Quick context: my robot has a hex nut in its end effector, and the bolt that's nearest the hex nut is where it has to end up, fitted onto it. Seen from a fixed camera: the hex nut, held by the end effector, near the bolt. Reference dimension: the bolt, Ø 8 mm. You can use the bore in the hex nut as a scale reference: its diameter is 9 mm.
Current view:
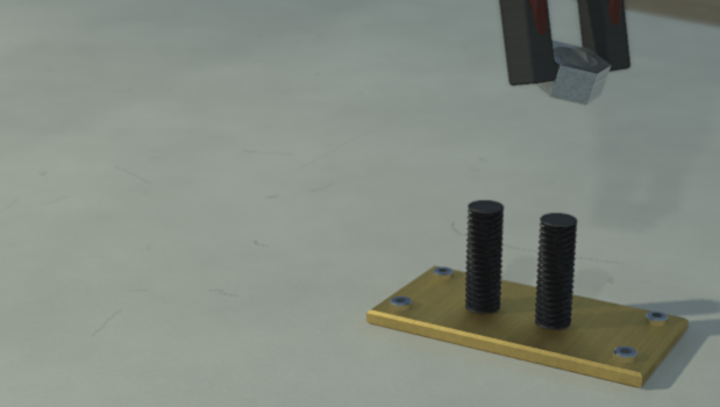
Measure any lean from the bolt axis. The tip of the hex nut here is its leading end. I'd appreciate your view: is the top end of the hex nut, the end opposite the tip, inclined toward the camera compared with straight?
Yes
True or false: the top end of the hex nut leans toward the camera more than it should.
True
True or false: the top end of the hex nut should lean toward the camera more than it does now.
False
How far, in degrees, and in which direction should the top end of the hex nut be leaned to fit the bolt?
14° to the left
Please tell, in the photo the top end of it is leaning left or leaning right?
right
